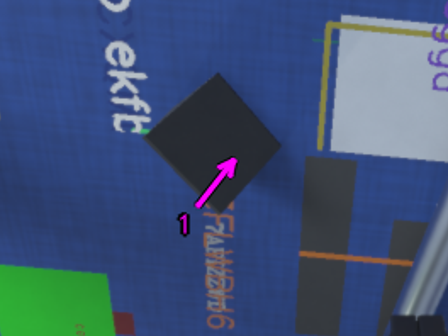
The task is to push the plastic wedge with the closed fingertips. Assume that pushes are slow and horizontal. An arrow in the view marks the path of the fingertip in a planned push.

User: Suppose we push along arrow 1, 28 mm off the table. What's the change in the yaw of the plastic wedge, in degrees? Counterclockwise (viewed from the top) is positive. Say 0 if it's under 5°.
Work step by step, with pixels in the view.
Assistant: The push goes from (198, 205) to (233, 160).
In the view, it goes mostly up.
The center of mass is at (215, 141). Projected to the push's height, it's at (209, 150).
The push's line passes right of the center of mass.
Pushing up, right of the center of mass, turns it counterclockwise.
Answer: 43
